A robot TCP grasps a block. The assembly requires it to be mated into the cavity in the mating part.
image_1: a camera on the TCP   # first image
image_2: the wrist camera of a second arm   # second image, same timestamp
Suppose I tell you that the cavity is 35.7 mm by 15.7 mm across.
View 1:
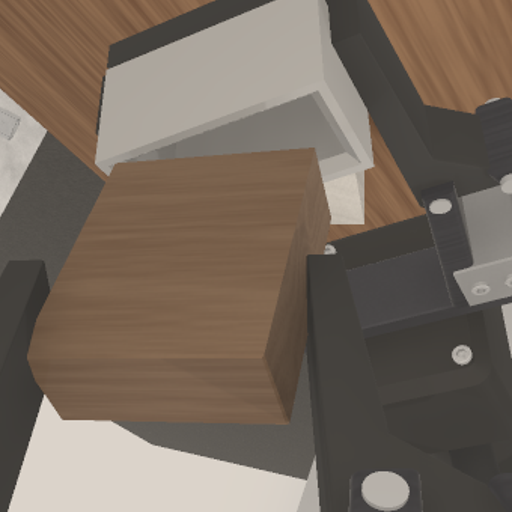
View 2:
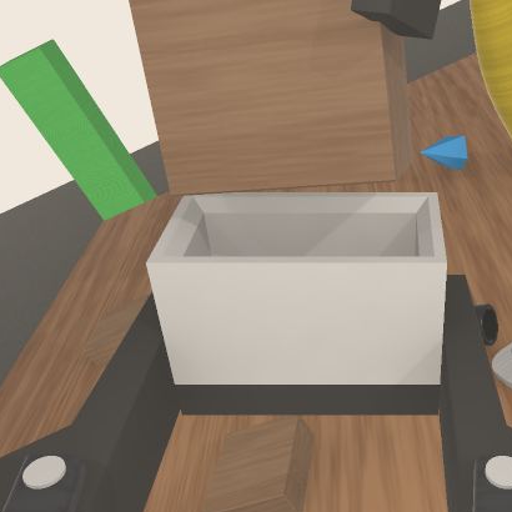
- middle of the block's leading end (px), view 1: (223, 189)
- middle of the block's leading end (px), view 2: (295, 180)
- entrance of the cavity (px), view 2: (304, 224)
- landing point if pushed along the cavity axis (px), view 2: (299, 218)
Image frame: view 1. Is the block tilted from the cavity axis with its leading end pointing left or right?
right
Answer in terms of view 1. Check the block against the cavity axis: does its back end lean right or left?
left
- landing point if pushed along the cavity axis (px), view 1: (224, 159)
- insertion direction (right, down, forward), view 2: [0.00, 0.82, 0.57]
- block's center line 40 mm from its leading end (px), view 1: (158, 376)
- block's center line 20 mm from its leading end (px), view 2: (274, 41)
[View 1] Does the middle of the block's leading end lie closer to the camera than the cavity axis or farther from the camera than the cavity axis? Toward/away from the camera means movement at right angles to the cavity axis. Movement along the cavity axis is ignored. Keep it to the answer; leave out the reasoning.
closer
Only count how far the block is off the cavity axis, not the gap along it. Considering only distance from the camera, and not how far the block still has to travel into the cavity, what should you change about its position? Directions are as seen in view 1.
Move it farther from the camera
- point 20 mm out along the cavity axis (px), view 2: (294, 98)
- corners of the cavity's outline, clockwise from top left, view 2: (202, 202), (416, 202), (420, 249), (178, 249)
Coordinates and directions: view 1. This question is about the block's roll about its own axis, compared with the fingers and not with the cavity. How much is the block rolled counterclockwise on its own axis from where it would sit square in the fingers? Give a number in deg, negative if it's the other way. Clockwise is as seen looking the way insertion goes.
13
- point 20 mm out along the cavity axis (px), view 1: (235, 259)
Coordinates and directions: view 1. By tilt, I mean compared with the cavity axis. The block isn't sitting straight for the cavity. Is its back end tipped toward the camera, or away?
Toward
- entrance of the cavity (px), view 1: (235, 165)
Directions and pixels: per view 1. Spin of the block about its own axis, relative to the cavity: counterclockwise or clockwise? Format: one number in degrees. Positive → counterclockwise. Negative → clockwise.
-11
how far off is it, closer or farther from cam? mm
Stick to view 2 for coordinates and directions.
farther, 2.3 mm
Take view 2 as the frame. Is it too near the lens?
No
